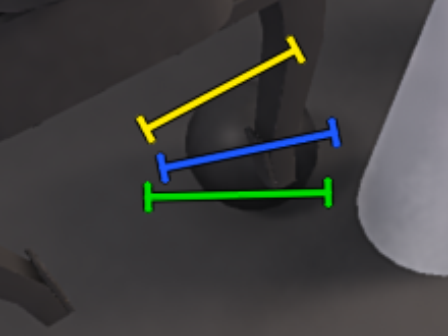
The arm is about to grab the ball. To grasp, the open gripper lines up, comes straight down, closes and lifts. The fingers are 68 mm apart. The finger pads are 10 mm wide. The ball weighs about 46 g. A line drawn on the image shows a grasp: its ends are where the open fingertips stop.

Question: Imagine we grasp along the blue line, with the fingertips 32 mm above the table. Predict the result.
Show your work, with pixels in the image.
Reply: Open fingertips: (162, 168) and (334, 132)
Way in: clear.
The fingers overlap it by 20 mm from their tips.
Width at the pads: 50 mm
Once gripped, the pads press on it about 10° from head-on.
Weight: about 46 g
Center of mass: (252, 145), 7 mm horizontally from the middle of where it's gripped
The pads can hold that.
Answer: It's held firmly, and lifts cleanly.
